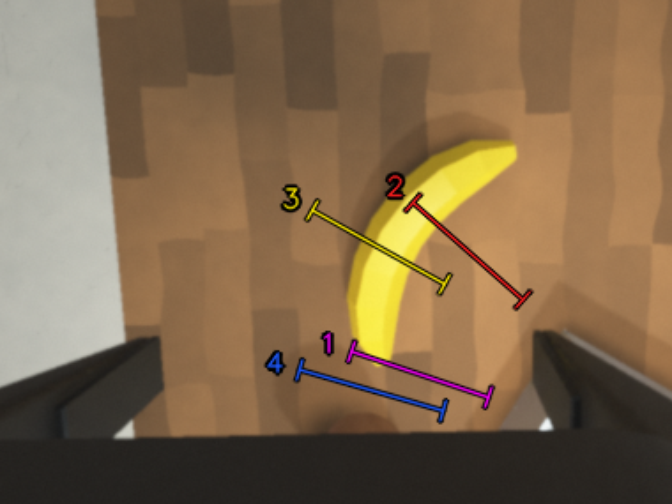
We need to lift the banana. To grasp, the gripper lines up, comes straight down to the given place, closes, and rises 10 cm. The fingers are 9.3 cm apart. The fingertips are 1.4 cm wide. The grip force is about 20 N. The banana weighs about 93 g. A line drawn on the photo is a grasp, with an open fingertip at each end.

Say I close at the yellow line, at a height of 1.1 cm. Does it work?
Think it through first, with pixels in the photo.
Open fingertips: [312, 210] and [444, 284]
Way in: clear.
The fingers overlap it by 1.8 cm from their tips.
Width at the pads: 3.3 cm
Once gripped, the pads press on it head-on.
Weight: about 93 g
Center of mass: [408, 239], 1.6 cm horizontally from the middle of where it's gripped
The pads can hold that.
Answer: Yes.
